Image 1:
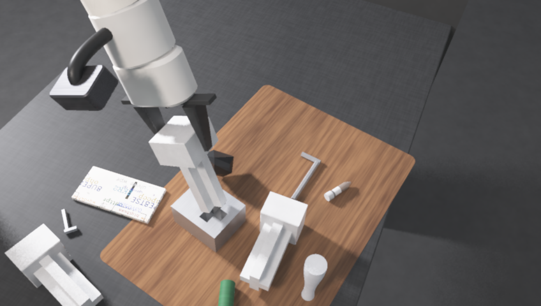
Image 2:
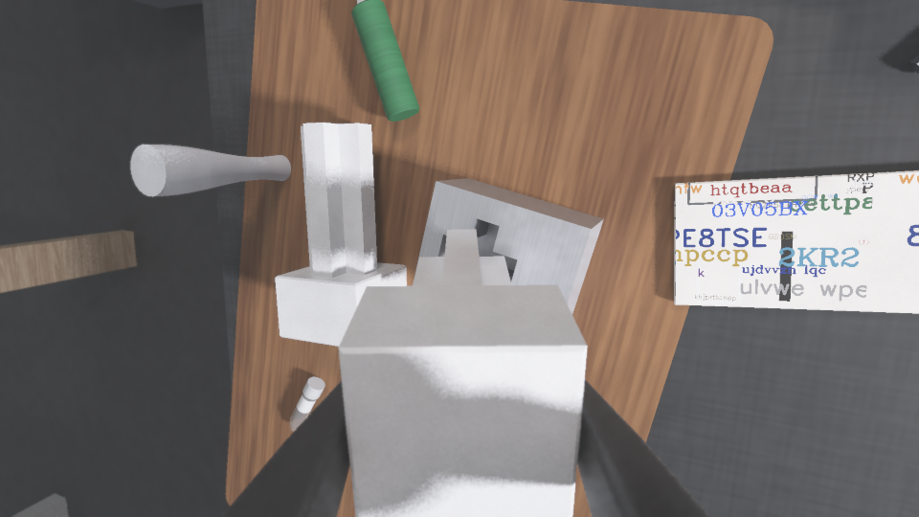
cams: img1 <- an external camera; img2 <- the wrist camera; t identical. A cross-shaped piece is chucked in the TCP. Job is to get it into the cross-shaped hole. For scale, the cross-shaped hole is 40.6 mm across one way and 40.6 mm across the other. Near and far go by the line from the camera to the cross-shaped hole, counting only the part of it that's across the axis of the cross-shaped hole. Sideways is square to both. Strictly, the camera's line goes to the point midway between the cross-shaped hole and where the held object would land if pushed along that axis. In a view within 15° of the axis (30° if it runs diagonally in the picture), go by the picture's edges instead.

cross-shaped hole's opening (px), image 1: [212, 209]
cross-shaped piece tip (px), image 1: [212, 202]
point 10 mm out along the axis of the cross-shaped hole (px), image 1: [212, 205]
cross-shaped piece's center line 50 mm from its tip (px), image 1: [199, 174]
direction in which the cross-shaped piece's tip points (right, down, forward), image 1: [0.27, 0.78, 0.57]
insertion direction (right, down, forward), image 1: [-0.04, 0.60, 0.80]
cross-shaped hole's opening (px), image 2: [475, 260]
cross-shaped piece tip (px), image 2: [462, 269]
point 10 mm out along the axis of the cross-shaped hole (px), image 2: [468, 264]
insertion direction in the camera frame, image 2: [0.39, -0.18, 0.90]
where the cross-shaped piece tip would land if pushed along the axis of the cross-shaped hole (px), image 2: [475, 263]
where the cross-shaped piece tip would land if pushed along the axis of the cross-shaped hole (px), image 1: [213, 208]
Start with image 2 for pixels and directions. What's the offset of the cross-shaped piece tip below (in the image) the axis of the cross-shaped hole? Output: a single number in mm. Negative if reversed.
1.1
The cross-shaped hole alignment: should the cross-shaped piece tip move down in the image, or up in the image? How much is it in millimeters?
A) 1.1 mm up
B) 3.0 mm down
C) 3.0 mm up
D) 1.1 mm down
A
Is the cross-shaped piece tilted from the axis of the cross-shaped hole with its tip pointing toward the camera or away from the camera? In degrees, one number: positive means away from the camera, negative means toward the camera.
16
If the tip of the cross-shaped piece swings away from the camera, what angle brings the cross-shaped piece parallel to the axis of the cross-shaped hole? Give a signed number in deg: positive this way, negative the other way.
-16
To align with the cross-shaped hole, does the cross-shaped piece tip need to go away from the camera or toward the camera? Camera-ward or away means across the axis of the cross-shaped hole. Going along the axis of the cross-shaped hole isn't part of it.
toward
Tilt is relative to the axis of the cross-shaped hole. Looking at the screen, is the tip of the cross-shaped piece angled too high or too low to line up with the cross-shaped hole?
Too high
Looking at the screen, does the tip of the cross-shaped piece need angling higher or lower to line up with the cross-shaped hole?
Lower
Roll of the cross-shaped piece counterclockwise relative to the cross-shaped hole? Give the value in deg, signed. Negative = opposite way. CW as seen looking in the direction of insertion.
13
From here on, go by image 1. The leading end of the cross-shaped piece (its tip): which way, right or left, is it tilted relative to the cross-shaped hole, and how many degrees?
Right, 14°
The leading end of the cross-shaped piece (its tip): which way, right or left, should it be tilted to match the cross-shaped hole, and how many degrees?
Left, 14°
